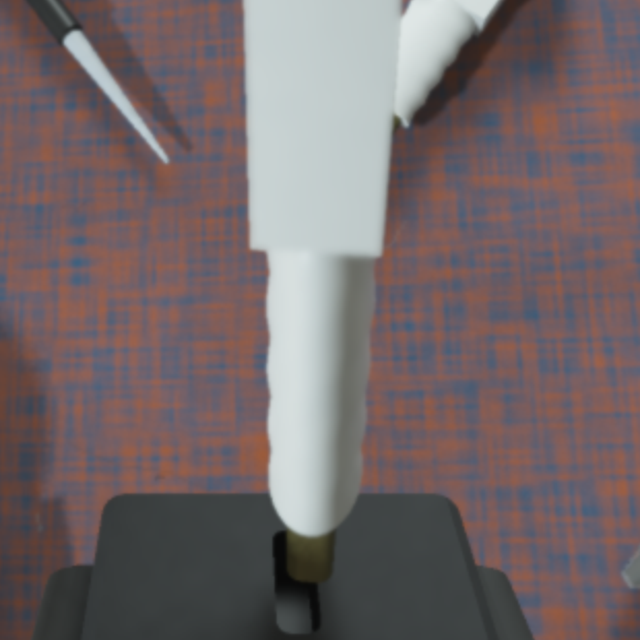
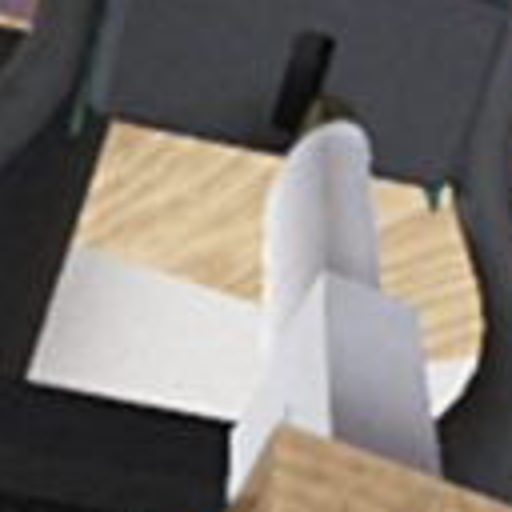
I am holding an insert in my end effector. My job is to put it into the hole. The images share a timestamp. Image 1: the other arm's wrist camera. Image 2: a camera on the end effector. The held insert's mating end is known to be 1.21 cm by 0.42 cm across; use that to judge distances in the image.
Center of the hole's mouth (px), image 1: (295, 578)
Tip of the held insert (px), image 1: (313, 530)
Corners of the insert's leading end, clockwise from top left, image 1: (298, 482), (338, 486), (331, 584), (286, 578)
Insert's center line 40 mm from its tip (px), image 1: (326, 143)
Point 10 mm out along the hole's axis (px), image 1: (300, 513)
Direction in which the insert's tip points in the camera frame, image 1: [0.04, 0.84, 0.54]
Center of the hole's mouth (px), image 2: (303, 82)
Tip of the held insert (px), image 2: (314, 144)
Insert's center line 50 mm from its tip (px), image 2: (328, 490)
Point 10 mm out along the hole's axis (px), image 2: (308, 129)
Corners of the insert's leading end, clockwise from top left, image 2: (321, 90), (357, 105), (308, 196), (272, 182)
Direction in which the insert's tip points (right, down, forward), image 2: [0.02, -0.39, 0.92]
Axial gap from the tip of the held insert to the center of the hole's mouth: 9.7 mm
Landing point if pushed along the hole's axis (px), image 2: (309, 99)
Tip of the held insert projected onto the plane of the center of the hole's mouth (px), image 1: (308, 593)
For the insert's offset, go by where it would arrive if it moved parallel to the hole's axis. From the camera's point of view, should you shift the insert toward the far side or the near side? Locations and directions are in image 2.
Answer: The near side
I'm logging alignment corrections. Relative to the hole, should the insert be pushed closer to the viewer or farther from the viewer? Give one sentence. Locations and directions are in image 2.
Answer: It should be pushed closer to the viewer.
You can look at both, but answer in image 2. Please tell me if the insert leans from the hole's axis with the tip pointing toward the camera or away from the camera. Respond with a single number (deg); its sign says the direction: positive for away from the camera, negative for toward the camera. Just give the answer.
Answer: 1
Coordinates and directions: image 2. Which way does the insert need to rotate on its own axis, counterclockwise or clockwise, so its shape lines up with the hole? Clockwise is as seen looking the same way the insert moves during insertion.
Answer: Counterclockwise
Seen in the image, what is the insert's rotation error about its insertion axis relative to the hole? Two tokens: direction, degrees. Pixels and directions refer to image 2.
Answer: clockwise 10
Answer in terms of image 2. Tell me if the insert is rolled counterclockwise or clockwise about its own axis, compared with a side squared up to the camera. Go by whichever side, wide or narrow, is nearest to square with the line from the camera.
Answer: Clockwise
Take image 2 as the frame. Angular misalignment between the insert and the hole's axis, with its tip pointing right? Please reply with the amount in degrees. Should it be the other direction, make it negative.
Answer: 2
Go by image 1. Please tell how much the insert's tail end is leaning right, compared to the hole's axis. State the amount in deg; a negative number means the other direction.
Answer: -2
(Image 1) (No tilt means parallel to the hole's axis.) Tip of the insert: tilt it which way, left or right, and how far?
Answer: 2° to the left
